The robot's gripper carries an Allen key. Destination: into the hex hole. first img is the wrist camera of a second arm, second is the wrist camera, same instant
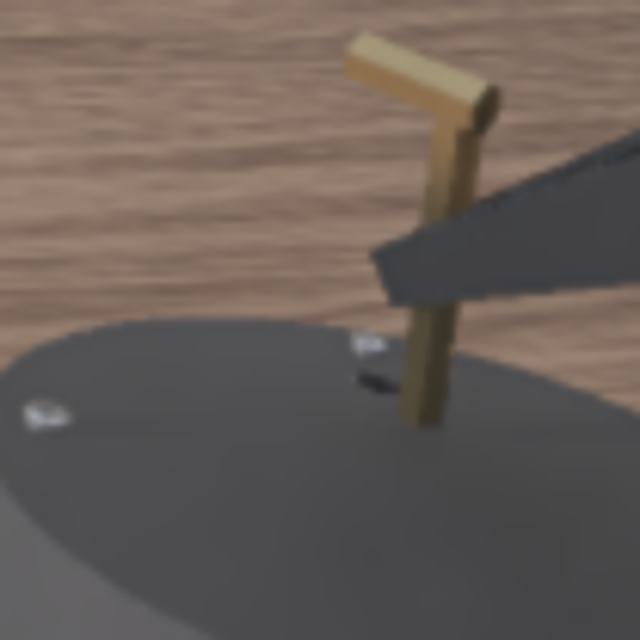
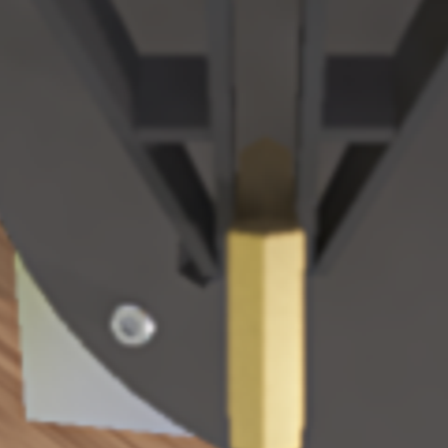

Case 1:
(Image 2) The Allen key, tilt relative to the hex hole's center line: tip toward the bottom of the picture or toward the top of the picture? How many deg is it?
Down, 1°
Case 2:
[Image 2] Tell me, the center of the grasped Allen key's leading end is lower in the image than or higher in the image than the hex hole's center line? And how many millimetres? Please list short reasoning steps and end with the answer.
Tip at [265, 164], hex hole at [201, 259]
Gap along the axis ≈ 2.1 mm
Pushed straight in, it lands at [270, 160]
Its miss has a component of 103.5 px toward the top of the picture
Scale that way ≈ 8.55 px/mm
Offset = 103.5 / 8.55 = 12.1 mm
=> Higher, 12.1 mm
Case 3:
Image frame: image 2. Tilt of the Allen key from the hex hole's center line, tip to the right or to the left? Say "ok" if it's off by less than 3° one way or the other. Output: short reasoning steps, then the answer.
Tip at [265, 164]
30 mm back along its center line: [265, 229]
If it were straight, that would be at [185, 235]
The difference has a component of 77.4 px to the right
At about 10.88 px/mm, that's 77.4 / 10.88 = 7.1 mm
Its back end leans asin(7.1 / 30) = 14° that way, so its tip points to the left
=> Left
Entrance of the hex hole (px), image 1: [379, 383]
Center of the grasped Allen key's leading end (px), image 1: [420, 416]
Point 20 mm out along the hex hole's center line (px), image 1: [416, 238]
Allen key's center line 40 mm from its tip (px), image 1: [460, 120]
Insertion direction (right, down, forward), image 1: [-0.21, 0.97, 0.14]
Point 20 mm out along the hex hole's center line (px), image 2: [146, 313]
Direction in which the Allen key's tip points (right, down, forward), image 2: [0.00, -0.32, 0.95]
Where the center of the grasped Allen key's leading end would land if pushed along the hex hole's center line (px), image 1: [416, 432]
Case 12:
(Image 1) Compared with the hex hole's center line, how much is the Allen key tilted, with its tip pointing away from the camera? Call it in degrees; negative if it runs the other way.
13
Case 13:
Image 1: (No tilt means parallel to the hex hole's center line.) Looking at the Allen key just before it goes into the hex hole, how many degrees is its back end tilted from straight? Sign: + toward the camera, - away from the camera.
+13°
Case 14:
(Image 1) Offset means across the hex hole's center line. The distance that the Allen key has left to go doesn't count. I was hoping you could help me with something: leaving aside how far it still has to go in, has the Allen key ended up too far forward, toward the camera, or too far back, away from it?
forward
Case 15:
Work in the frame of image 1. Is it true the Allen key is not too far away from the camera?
Yes
